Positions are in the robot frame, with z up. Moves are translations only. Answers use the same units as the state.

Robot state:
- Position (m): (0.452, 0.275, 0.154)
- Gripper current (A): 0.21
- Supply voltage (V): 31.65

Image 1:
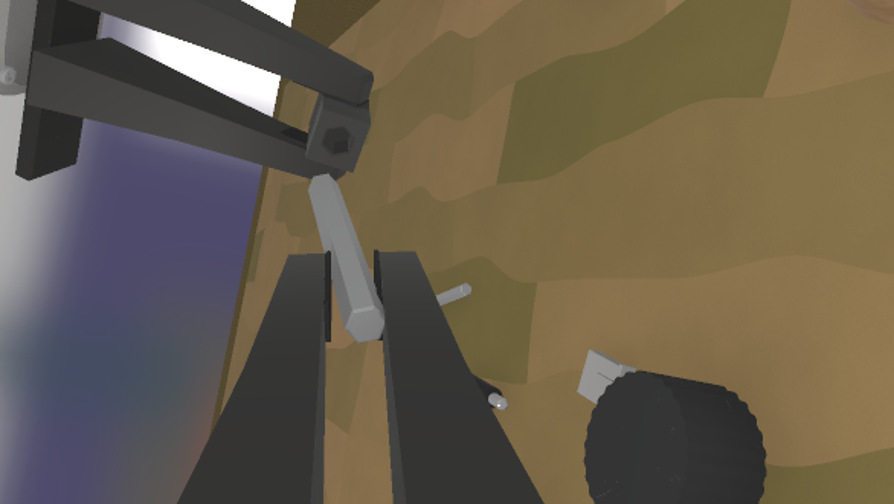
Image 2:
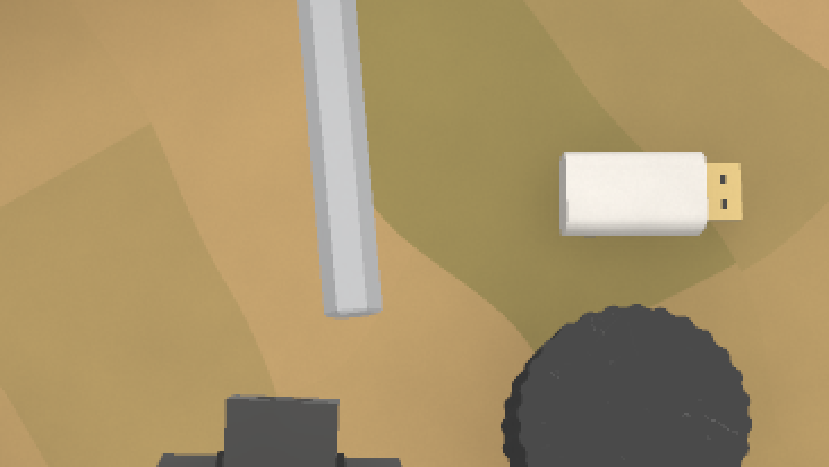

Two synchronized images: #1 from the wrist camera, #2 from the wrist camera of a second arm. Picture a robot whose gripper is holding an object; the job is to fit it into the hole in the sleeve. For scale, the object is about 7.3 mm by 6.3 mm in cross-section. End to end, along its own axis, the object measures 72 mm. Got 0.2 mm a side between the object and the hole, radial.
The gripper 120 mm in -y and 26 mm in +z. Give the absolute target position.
(0.452, 0.155, 0.180)
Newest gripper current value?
0.21 A
